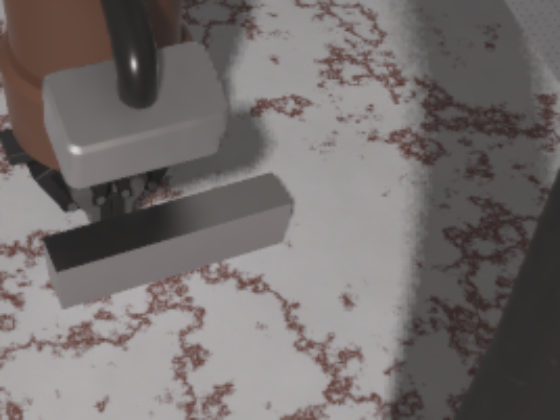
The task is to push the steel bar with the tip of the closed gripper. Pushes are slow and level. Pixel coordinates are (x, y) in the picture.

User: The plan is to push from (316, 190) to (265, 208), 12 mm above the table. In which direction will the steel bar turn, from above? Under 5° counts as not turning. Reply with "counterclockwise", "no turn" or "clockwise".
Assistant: no turn
